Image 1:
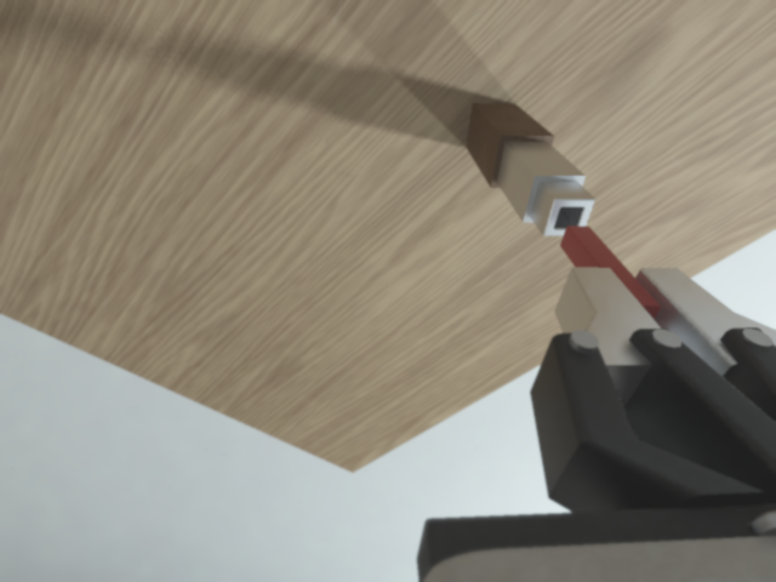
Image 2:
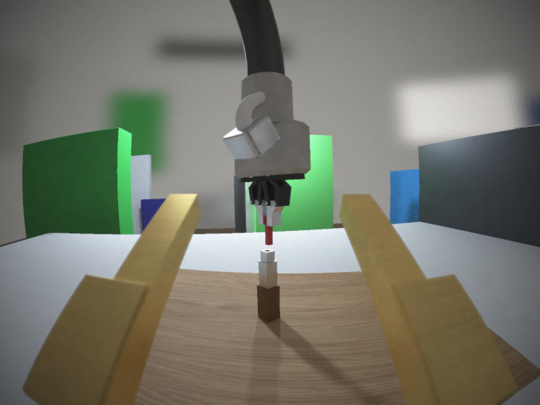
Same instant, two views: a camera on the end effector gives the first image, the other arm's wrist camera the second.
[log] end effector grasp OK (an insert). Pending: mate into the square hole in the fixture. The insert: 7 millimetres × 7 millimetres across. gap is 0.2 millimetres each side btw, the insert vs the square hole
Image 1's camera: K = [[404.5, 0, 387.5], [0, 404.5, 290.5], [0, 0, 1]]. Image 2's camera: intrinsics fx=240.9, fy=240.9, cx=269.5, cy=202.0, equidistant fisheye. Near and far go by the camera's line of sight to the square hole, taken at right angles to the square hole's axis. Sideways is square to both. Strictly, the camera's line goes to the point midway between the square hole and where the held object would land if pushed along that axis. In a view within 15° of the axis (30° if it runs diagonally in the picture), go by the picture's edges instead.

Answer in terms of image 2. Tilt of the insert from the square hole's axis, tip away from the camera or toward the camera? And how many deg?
0 degrees
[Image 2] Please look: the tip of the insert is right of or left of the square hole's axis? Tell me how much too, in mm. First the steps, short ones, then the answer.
Tip at (269, 244), square hole at (267, 250)
Gap along the axis ≈ 7.9 mm
Pushed straight in, it lands at (269, 250)
Its miss has a component of 1.7 px right
Scale that way ≈ 0.81 px/mm
Offset = 1.7 / 0.81 = 2.1 mm
So: 2.1 mm right
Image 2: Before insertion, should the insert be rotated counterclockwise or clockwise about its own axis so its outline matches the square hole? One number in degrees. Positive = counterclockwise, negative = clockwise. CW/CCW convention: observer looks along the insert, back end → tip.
1
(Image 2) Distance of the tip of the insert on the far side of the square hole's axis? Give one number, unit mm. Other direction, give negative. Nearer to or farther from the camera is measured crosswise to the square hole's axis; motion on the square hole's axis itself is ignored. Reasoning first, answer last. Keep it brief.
Image 2: tip at (269, 244), square hole at (267, 250)
Image 1: tip at (574, 236), square hole at (569, 218)
Let g be the gap along the axis, d the offset away from image 2's camera, and s the offset to the right in image 2
s ≈ 2.1 mm
In image 2 it looks 7.7 mm out along the axis: 0.96 g + 0.26 d = 7.7
In image 1 it looks 5.2 mm out along the axis: 0.62 g + 0.79 d + 0.05 s = 5.2
Solving: g = 8.0 mm, d = 0.2 mm
So: 0.2
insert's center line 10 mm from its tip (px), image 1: (589, 255)
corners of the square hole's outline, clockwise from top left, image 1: (560, 207), (584, 207), (577, 229), (554, 229)
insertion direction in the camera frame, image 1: [-0.05, -0.61, 0.79]
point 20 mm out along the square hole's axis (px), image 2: (267, 234)
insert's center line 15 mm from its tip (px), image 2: (268, 232)
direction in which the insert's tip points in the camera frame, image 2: [0.01, 1.00, 0.08]
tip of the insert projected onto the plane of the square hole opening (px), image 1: (564, 223)
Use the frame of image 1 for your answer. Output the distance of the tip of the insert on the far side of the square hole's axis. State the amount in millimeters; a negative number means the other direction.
0.4
